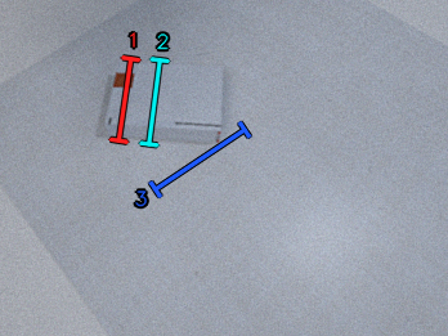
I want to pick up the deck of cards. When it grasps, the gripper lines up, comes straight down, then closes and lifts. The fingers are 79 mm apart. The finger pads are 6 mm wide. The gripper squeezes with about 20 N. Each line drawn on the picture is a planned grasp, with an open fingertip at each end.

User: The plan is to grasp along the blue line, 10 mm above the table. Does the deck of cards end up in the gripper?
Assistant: No.
